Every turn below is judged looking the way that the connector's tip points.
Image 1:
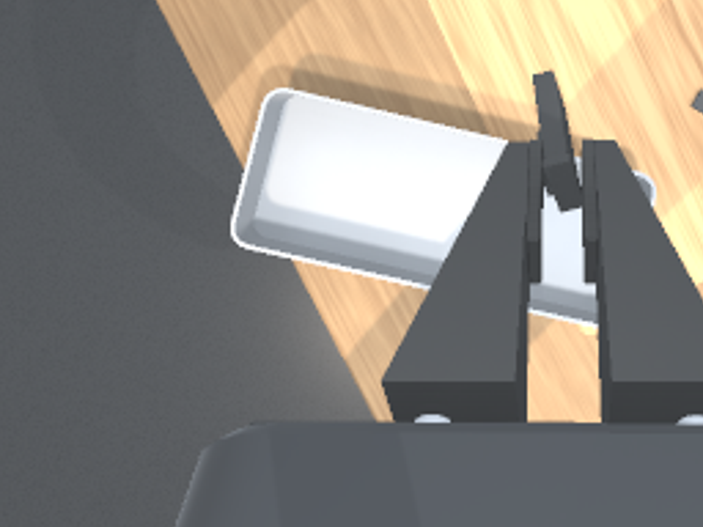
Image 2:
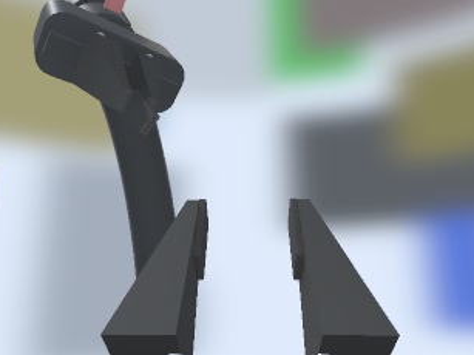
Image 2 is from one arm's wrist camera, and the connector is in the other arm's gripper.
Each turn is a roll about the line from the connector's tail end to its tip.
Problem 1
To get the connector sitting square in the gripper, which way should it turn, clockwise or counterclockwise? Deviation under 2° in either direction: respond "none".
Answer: Clockwise
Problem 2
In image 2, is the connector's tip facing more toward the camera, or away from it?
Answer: Toward
